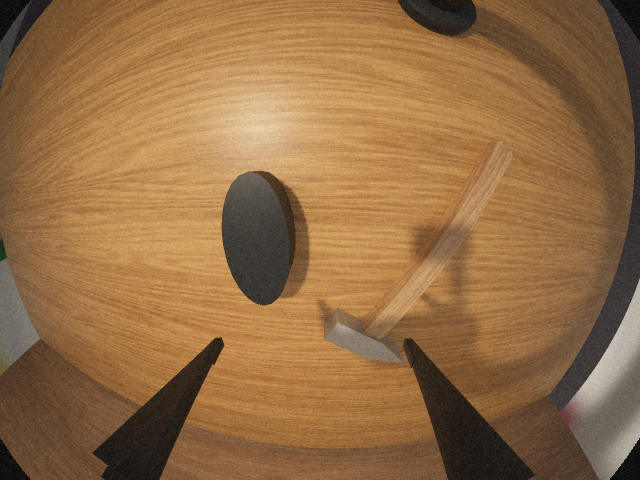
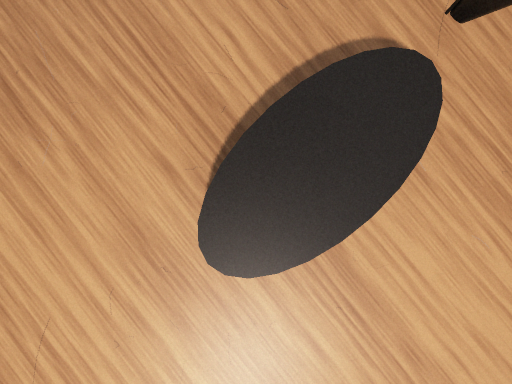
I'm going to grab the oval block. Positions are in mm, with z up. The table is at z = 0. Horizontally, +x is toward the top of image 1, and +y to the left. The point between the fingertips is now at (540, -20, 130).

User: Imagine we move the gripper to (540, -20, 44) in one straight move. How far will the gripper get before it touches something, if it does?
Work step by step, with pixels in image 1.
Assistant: Path of the gripper's tip: (310, 346) to (317, 272)
Height above the table: 130 mm to 44 mm
Nothing is in the way.
Answer: All the way

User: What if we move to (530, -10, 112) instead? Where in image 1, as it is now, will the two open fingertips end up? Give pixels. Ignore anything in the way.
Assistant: (222, 332) and (375, 335)

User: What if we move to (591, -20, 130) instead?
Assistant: (202, 251) and (422, 247)

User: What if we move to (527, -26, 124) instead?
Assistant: (241, 351) and (407, 350)

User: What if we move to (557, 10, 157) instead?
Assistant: (140, 338) and (352, 361)

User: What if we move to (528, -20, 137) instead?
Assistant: (223, 365) and (402, 367)

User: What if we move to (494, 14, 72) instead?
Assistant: (222, 331) and (332, 336)

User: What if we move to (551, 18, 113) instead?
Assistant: (176, 301) and (328, 308)

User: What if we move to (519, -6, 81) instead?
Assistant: (235, 318) and (361, 319)
